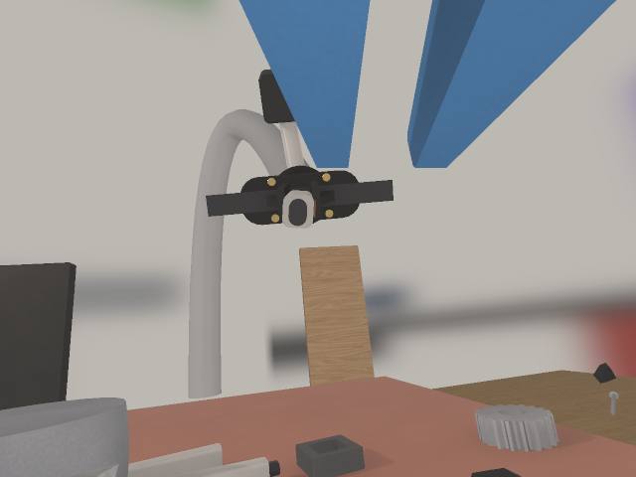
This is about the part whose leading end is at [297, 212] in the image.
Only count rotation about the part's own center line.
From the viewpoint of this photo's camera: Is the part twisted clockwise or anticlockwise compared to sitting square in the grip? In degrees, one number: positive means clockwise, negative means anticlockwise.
8

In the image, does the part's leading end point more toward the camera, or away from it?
toward
